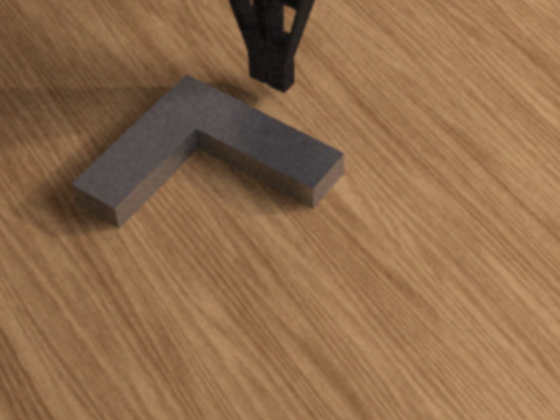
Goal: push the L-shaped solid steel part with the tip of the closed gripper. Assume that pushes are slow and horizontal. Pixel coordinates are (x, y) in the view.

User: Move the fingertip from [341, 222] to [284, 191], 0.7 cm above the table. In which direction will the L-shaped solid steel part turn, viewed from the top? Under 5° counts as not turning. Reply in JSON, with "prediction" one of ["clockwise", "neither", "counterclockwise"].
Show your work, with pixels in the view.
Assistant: In the view, it goes mostly left.
The center of mass is at [205, 149].
The push's line passes through the center of mass.
Pushing left, through the center of mass, slides it with almost no turn.
Answer: {"prediction": "neither"}
